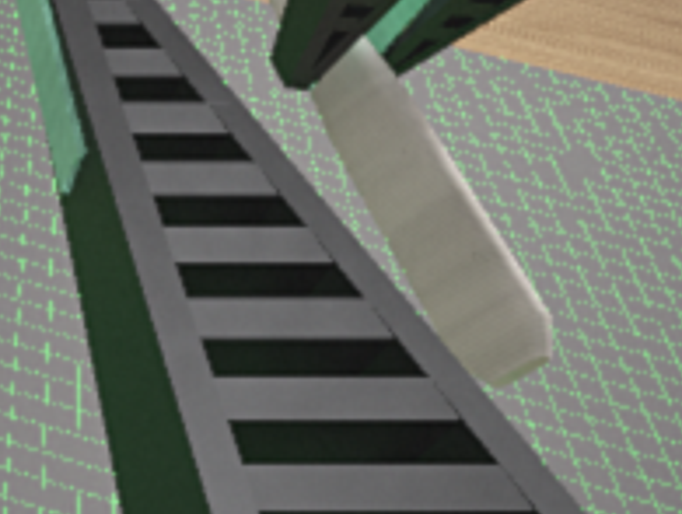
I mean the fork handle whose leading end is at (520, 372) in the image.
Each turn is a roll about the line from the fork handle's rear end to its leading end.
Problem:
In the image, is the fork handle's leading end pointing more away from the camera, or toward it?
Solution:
Toward
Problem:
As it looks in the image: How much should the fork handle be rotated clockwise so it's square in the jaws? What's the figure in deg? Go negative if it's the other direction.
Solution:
-13
